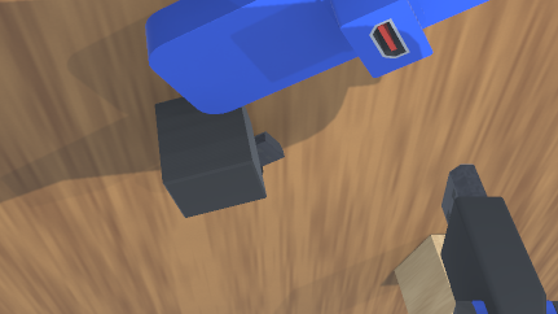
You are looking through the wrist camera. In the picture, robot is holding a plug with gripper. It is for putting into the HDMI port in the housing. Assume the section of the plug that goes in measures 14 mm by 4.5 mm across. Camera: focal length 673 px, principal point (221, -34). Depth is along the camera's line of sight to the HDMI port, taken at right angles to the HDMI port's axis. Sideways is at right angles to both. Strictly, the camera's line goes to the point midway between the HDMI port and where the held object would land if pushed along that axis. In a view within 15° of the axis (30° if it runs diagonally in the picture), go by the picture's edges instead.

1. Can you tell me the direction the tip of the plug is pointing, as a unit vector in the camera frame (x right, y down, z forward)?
[0.00, -0.51, 0.86]

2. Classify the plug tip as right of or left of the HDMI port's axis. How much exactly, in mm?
right, 1 mm

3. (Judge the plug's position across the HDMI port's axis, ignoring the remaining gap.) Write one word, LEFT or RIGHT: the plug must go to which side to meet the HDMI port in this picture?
LEFT

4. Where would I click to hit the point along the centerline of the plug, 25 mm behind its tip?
(499, 304)

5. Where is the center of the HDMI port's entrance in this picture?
(388, 41)

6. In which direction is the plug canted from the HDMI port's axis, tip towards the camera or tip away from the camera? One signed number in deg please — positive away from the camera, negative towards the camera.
+17

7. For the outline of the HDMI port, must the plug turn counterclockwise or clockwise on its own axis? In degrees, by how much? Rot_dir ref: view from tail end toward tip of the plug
counterclockwise, 29°

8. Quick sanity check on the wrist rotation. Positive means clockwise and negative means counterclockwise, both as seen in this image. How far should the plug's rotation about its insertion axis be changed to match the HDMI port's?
-29°

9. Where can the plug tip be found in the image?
(455, 188)

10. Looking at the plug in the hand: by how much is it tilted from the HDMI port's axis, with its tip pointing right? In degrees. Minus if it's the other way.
+2

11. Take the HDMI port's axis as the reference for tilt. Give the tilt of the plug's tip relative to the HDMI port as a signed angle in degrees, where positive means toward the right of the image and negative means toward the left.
+2°

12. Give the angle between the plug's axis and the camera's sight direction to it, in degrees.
51°

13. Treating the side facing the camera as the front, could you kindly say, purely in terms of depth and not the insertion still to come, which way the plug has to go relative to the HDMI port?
Toward the front
